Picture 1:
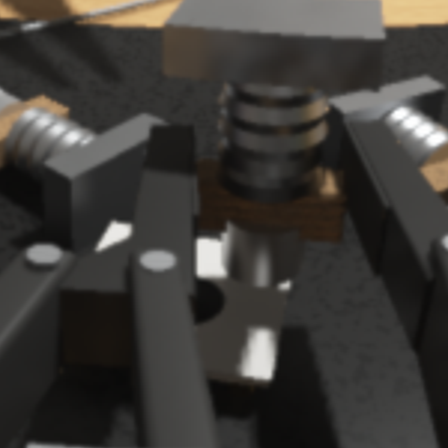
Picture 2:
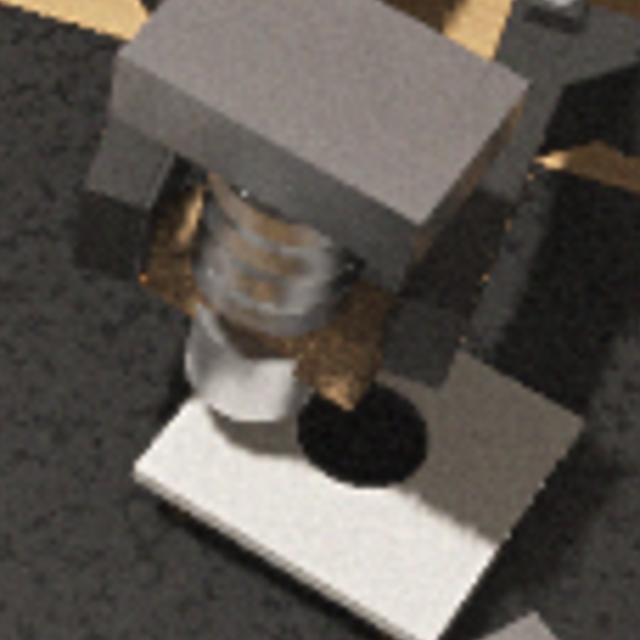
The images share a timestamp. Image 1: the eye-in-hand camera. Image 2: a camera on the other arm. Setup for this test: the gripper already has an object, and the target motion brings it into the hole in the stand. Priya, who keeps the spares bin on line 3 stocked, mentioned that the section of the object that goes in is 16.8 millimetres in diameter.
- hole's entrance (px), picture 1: [183, 298]
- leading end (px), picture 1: [262, 264]
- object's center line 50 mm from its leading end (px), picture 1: [278, 46]
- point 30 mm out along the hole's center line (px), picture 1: [189, 186]
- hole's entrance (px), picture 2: [362, 433]
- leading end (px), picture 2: [251, 368]
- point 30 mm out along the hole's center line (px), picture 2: [407, 288]
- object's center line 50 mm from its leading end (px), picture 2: [314, 109]
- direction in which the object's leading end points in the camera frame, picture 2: [-0.06, 0.55, 0.84]
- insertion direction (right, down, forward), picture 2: [-0.06, 0.58, 0.81]
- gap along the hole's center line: 8.3 mm
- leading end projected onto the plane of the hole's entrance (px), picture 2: [242, 406]
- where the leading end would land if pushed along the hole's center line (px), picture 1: [258, 292]
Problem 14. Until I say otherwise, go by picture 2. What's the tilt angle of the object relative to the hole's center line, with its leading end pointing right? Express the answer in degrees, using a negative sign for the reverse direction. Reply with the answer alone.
-0.7
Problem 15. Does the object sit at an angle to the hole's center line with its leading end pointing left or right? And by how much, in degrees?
left, 0.7°
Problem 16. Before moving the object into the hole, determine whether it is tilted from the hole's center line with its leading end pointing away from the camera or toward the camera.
away
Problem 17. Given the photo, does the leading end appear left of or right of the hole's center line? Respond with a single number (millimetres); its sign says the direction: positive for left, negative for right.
15.7
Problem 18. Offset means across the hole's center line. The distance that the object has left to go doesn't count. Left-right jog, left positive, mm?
-15.7 mm
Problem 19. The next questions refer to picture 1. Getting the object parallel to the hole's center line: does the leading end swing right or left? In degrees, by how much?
left, 1.2°
